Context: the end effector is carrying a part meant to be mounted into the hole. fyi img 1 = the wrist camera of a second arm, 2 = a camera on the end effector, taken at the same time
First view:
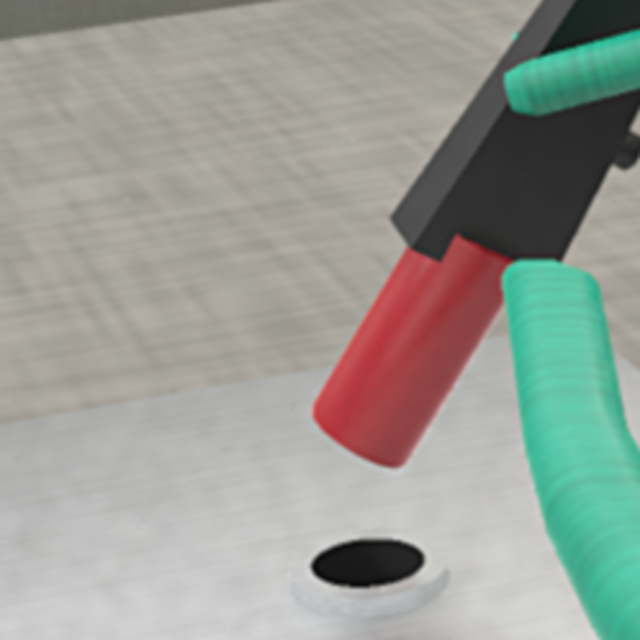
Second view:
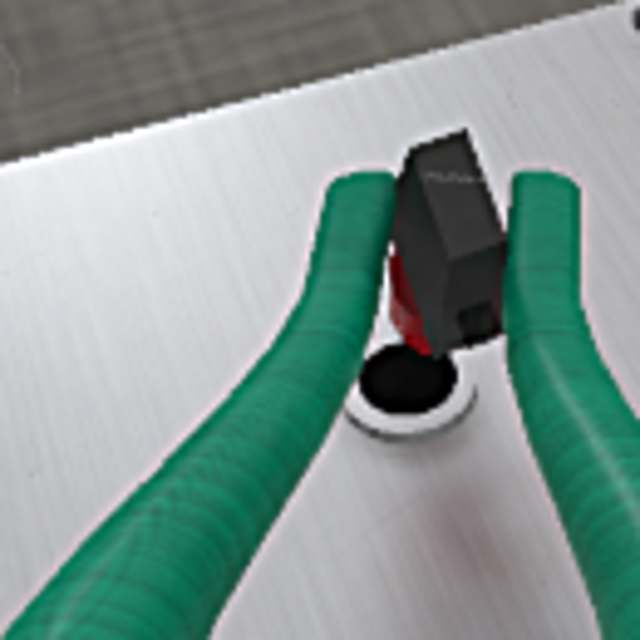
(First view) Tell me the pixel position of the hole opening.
(367, 562)

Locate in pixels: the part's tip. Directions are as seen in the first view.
(357, 437)

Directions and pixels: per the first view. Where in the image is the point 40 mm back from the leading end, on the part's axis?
(577, 74)

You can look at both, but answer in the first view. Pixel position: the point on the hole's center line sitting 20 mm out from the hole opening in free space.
(351, 363)

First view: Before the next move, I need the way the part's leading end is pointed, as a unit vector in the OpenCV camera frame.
[-0.49, 0.84, 0.24]

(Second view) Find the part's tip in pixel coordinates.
(438, 305)

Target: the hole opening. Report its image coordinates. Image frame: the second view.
(407, 377)

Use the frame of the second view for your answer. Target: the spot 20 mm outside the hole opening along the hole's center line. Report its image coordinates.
(395, 250)

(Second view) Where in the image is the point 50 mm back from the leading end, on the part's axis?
(455, 212)

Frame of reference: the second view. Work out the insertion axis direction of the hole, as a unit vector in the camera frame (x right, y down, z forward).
[0.00, 0.73, 0.68]

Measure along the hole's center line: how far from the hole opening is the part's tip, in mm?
11.0 mm

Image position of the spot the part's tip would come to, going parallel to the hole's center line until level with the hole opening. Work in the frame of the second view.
(443, 374)

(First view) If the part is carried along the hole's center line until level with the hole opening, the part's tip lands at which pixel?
(366, 544)

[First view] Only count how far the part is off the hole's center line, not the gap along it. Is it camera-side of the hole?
No.

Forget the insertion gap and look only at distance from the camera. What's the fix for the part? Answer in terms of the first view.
Move it toward the camera.

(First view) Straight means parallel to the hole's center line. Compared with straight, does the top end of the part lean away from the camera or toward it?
away

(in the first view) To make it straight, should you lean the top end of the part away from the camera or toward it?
toward

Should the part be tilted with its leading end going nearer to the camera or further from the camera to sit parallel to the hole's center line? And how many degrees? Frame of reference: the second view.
Nearer, 34 degrees

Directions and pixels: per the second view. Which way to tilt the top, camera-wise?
Away from the camera.
